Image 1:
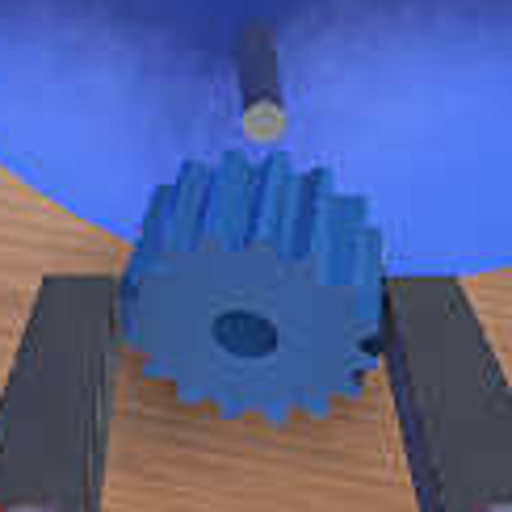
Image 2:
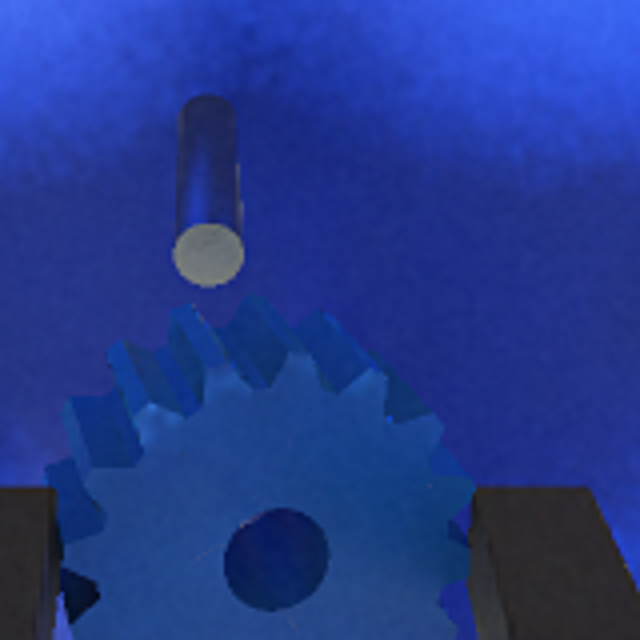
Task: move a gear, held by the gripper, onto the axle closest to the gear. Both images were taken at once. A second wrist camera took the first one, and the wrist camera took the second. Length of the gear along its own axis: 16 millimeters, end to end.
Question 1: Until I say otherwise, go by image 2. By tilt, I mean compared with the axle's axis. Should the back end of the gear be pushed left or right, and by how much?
Left, 11.1°

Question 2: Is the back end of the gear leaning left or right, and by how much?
Right, 11.1°

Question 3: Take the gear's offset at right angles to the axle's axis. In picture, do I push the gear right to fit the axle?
No

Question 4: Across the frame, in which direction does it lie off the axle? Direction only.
right

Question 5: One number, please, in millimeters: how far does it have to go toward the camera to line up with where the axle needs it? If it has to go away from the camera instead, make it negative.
+2 mm

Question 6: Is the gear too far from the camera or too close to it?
Too far from the camera, by 2 mm.

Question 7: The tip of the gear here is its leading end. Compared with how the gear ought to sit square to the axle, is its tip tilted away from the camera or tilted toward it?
Away from the camera

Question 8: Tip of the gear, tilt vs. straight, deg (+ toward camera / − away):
-11.6°

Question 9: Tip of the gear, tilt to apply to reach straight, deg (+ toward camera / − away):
11.6°
